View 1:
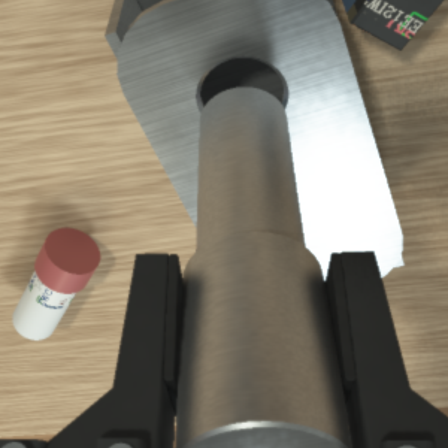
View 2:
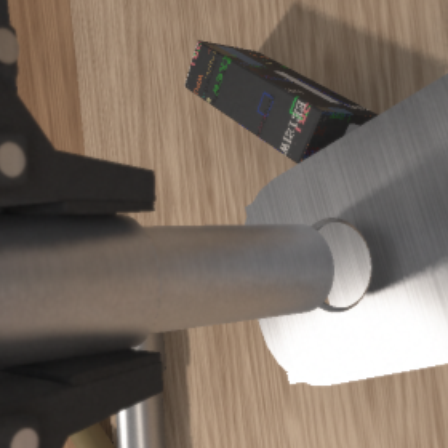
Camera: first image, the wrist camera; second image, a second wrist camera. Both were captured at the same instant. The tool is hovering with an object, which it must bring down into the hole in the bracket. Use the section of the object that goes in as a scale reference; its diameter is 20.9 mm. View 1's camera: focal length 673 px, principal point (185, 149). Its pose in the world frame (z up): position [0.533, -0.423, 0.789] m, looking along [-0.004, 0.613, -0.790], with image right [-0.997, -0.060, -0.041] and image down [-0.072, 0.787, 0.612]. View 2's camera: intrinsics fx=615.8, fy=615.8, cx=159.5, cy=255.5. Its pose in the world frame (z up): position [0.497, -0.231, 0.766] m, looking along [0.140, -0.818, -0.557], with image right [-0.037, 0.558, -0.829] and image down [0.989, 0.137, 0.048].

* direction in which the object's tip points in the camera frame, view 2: [0.82, -0.04, 0.57]
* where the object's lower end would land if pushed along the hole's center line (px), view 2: (331, 265)
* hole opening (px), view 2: (331, 265)

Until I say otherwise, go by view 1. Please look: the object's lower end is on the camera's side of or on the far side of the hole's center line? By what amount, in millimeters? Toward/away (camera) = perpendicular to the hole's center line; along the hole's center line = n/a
0 mm

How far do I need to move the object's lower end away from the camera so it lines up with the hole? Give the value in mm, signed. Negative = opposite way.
0
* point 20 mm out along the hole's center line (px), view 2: (272, 270)

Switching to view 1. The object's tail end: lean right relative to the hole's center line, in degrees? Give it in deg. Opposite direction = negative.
0.4
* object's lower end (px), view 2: (298, 268)
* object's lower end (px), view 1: (243, 123)
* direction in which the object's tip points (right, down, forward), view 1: [0.03, -0.62, 0.78]
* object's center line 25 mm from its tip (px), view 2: (216, 274)
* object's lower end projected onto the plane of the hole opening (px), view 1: (241, 97)
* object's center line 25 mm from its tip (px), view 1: (247, 194)
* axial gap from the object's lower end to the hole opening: 12 mm

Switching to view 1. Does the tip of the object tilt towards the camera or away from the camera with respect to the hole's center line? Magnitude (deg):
towards, 0.7°
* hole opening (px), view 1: (242, 96)
